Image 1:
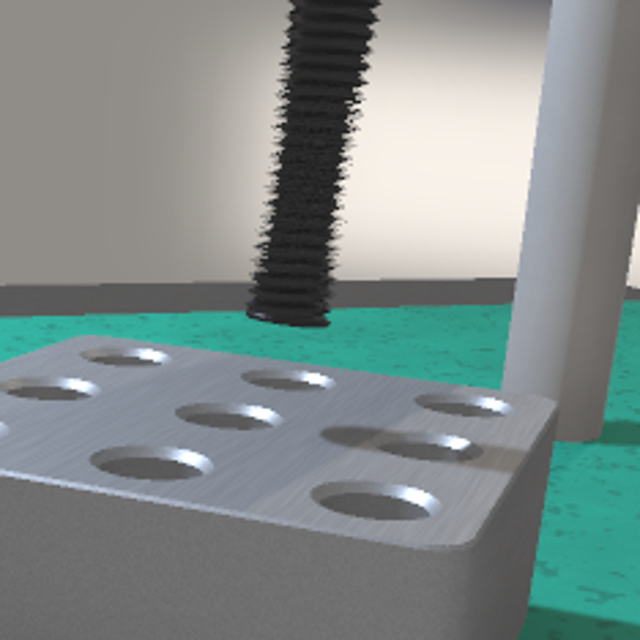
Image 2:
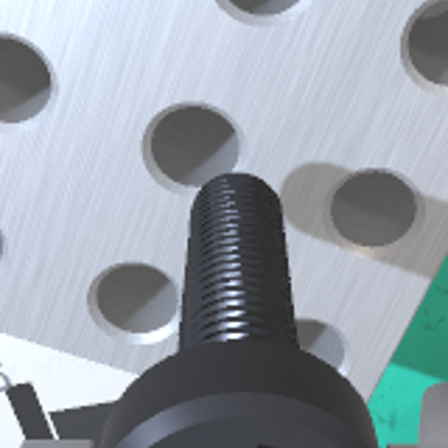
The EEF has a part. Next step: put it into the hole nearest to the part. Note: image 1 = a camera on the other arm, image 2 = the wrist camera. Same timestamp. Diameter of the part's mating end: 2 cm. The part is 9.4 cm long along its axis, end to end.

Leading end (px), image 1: [286, 321]
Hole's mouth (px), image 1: [228, 415]
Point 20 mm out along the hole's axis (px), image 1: [235, 330]
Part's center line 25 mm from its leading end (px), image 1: [303, 207]
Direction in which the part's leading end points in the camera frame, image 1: [-0.13, 0.95, 0.28]
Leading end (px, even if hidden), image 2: [236, 212]
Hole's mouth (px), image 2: [194, 151]
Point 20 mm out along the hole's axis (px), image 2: [185, 189]
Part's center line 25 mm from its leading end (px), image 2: [237, 266]
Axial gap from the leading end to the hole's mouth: 23 mm
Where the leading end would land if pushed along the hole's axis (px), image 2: [242, 165]
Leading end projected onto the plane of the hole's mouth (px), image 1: [278, 422]
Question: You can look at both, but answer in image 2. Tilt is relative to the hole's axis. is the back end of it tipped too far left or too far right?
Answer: right
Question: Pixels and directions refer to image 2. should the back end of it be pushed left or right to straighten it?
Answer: left
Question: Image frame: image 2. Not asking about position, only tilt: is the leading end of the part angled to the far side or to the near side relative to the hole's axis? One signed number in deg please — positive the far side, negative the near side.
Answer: 4
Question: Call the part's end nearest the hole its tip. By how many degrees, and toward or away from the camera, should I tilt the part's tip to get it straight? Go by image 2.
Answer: 4 degrees, toward the camera.
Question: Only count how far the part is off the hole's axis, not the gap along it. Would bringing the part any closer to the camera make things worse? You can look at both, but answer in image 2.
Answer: No
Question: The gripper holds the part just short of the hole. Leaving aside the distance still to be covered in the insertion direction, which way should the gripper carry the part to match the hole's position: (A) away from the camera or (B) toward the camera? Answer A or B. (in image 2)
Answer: B
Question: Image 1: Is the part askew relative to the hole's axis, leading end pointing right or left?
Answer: Left
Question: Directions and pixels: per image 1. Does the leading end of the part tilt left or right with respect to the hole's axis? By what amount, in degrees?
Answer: 4° left
